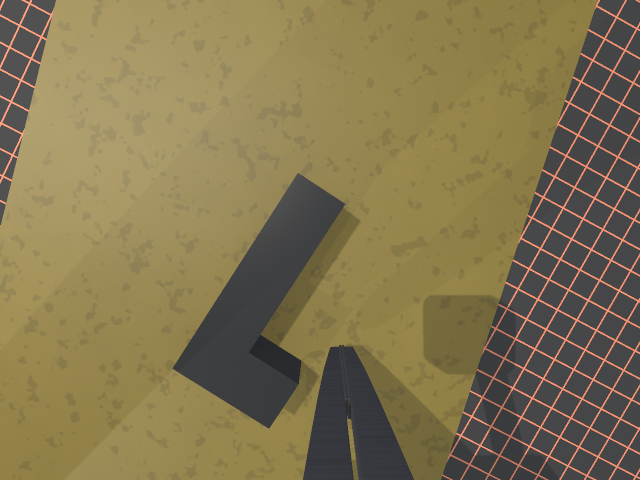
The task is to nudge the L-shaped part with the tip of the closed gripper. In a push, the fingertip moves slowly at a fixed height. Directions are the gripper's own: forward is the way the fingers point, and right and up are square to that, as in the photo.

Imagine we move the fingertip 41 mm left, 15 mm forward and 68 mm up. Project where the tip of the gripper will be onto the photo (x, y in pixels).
(252, 212)

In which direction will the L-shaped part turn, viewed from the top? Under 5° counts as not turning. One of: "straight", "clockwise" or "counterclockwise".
counterclockwise

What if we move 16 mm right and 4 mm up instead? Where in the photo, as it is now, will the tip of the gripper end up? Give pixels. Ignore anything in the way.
(375, 346)

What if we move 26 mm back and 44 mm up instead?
(345, 293)

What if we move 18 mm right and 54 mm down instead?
(374, 441)

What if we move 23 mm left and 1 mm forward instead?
(294, 353)
